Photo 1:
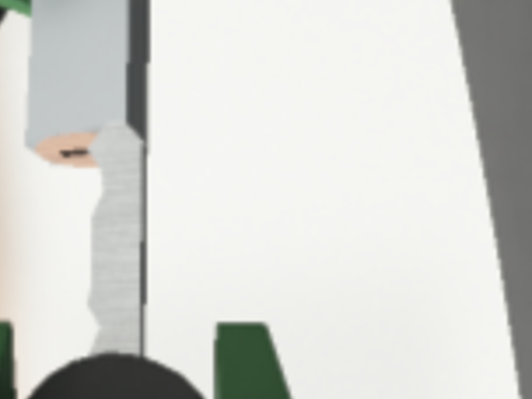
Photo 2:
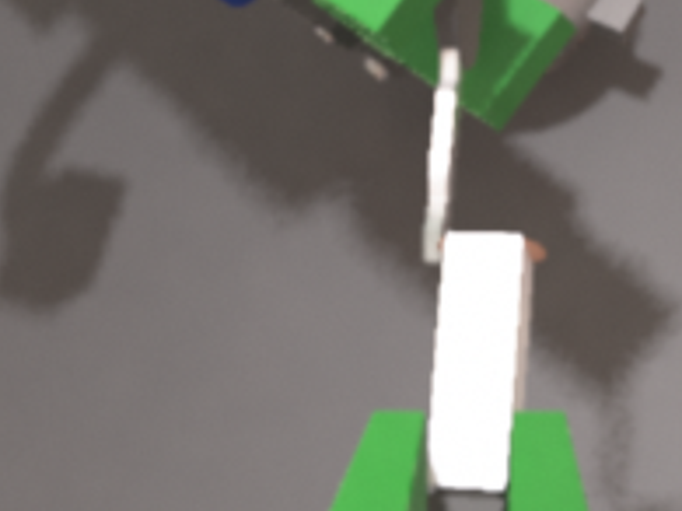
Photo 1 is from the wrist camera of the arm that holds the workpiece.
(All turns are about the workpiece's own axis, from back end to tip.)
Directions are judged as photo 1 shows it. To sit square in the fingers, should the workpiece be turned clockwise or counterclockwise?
Clockwise

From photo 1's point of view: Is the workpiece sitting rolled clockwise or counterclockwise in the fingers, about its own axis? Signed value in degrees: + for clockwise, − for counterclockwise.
-19.0

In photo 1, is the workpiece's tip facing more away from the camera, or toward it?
Away

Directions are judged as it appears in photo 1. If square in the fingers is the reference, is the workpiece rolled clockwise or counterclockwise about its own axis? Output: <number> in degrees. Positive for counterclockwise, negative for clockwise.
19.0
